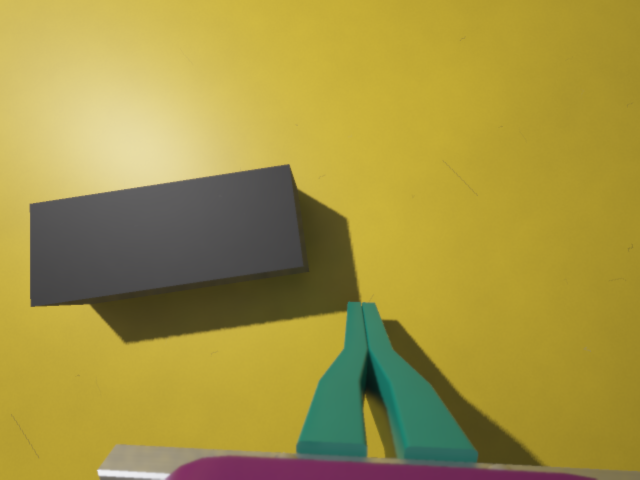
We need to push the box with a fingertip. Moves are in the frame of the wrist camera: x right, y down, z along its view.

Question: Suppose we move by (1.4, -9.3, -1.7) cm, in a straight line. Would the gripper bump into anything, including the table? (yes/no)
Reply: no

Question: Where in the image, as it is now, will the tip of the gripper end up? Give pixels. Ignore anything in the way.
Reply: (413, 33)
